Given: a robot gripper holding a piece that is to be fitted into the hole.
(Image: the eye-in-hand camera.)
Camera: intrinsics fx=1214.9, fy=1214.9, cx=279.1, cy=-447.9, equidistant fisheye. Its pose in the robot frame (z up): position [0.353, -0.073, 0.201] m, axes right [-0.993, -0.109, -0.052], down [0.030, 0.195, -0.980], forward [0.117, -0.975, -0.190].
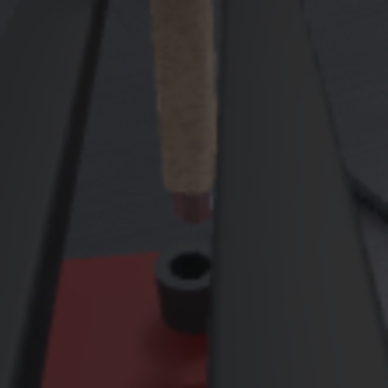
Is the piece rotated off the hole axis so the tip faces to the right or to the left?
Left
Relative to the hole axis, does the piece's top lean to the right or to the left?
Right
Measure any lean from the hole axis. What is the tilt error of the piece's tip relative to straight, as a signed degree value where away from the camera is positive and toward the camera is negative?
+3.0°
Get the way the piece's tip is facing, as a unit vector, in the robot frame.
[0.05, -0.04, -1.00]
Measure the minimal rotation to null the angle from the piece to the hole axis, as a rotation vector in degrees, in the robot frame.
[2, 3, 0]
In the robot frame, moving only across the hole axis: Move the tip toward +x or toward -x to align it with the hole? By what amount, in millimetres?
+x, 1 mm
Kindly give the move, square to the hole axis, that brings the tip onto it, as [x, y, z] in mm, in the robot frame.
[1.2, 0.4, 0.0]
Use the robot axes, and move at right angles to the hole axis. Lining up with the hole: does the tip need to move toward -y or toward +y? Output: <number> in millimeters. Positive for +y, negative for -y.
0
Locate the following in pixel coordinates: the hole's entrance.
(189, 265)
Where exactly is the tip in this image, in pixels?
(194, 211)
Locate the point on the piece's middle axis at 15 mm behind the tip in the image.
(188, 117)
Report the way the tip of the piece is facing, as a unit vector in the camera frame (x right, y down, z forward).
[0.01, 0.97, 0.23]
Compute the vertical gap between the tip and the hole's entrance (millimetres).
9 mm
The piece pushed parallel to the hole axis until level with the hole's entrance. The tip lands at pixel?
(200, 263)
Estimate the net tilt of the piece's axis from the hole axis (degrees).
3.7 degrees
